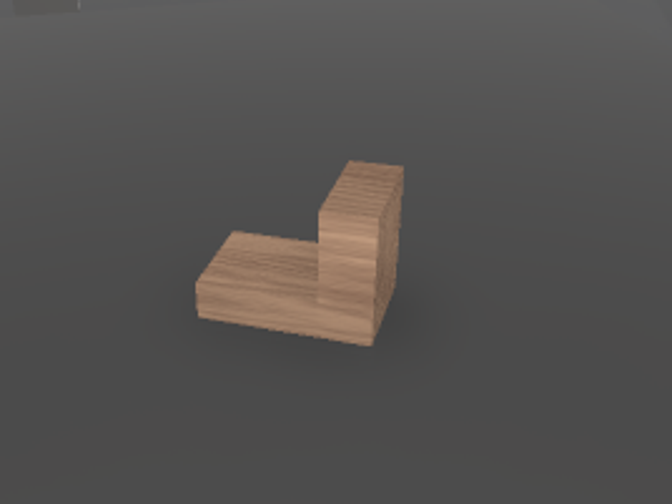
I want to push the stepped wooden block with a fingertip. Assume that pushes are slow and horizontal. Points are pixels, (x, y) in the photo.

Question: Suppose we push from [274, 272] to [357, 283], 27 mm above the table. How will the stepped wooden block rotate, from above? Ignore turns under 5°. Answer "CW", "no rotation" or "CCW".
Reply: CCW
